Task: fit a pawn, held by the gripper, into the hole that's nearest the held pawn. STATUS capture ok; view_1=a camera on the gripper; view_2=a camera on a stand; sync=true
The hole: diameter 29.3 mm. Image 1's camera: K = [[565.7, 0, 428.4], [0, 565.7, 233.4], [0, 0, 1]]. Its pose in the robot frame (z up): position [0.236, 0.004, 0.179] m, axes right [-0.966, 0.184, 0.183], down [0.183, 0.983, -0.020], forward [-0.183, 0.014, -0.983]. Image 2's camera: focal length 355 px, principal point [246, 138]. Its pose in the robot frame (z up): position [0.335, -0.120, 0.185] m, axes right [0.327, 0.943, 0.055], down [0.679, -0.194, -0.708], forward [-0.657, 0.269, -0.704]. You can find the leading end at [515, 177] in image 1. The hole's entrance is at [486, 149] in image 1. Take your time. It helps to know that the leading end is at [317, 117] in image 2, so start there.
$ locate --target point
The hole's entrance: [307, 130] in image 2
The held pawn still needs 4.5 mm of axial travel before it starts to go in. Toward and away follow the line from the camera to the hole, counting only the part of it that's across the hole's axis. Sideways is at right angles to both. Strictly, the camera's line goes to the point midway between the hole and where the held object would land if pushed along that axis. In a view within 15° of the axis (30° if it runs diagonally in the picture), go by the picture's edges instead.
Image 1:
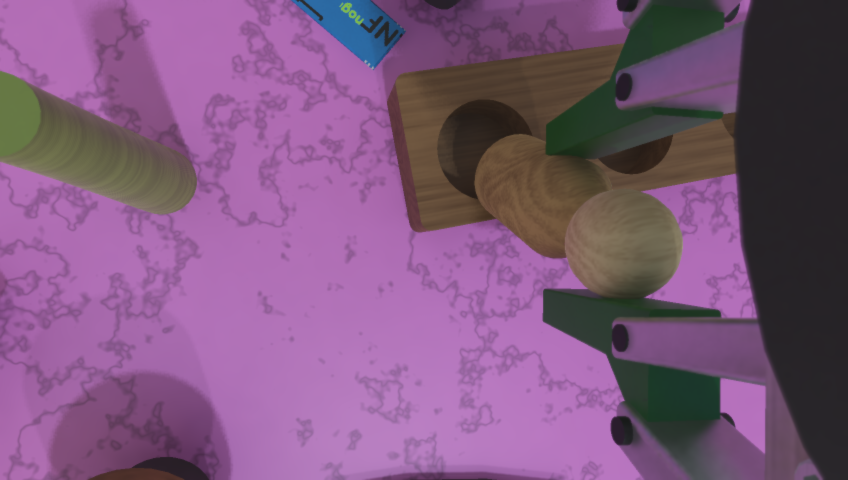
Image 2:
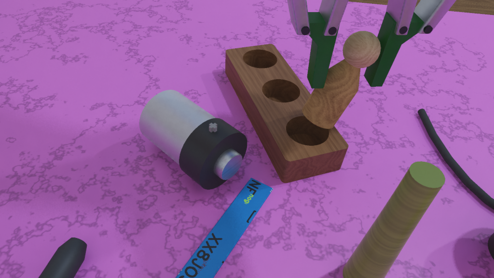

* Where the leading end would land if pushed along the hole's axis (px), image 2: [316, 122]
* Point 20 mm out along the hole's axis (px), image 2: [312, 107]
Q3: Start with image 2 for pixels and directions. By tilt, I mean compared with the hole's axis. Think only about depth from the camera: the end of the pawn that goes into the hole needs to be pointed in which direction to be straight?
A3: Away from the camera
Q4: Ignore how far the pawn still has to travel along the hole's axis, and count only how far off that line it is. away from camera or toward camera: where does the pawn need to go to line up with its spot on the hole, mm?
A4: toward camera, 9.8 mm
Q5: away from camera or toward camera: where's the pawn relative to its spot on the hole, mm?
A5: away from camera, 9.8 mm
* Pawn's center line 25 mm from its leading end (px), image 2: [336, 87]
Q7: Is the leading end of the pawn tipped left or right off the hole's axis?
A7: Left
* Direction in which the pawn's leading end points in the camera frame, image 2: [-0.39, 0.75, 0.54]
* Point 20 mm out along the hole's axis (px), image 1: [509, 136]
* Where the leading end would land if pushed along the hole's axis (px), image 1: [509, 179]
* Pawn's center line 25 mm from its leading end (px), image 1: [556, 203]
